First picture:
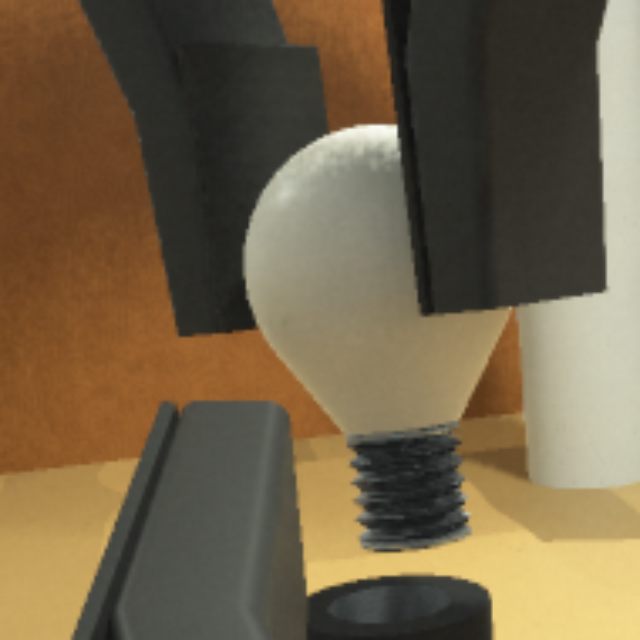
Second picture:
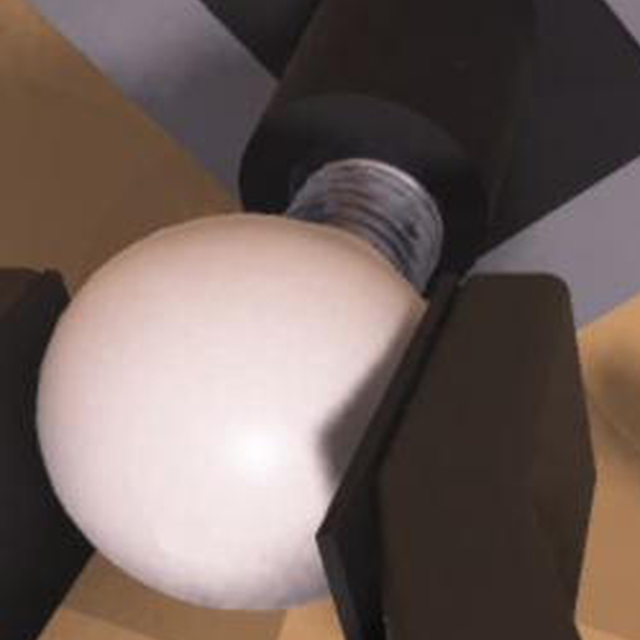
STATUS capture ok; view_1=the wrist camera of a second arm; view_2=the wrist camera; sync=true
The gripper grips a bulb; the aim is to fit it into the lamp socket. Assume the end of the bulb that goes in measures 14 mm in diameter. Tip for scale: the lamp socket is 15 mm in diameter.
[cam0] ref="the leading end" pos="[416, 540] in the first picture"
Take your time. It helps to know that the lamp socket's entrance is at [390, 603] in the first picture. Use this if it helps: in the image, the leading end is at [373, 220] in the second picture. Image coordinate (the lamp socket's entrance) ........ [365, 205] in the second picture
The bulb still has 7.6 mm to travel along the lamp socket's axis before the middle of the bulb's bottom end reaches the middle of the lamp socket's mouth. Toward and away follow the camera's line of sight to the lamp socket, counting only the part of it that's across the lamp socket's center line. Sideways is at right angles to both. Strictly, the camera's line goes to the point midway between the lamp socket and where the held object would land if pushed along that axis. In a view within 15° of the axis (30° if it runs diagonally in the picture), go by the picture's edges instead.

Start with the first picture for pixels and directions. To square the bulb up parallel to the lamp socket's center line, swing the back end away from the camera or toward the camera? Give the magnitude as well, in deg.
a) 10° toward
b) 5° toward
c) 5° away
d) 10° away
b

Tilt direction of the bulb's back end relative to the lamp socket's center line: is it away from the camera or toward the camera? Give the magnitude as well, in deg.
Away, 5°

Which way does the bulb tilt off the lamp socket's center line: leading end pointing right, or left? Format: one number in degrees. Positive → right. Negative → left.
+2

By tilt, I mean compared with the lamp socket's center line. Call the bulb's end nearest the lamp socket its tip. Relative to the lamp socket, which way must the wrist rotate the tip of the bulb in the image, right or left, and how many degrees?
Left, 2 degrees
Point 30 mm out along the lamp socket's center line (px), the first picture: [367, 356]
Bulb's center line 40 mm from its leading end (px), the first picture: [372, 199]
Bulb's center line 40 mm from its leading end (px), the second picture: [225, 472]
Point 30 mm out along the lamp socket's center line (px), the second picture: [299, 380]
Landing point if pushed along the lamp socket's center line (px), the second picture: [388, 181]
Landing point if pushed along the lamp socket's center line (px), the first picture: [421, 600]

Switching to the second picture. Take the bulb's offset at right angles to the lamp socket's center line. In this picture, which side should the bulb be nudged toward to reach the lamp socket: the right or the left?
It should be nudged toward the left.

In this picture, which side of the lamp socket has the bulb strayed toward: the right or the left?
It has strayed toward the right.
